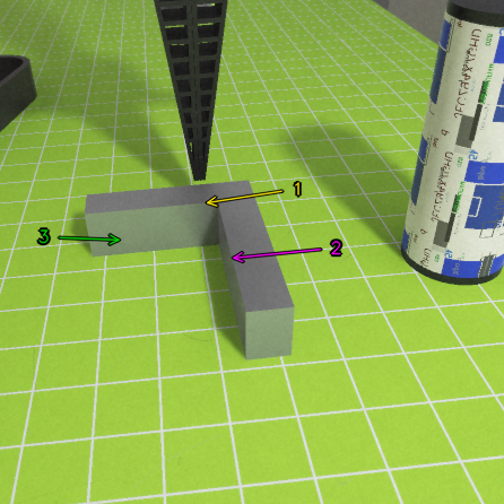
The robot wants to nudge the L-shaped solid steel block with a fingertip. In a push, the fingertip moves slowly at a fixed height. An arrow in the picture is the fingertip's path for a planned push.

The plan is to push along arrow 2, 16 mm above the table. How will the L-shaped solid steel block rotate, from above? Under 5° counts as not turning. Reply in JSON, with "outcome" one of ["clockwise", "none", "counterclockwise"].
{"outcome": "clockwise"}

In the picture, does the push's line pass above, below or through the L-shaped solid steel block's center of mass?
Below it

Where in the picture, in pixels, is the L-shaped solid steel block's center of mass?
(207, 242)

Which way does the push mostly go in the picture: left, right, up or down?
left
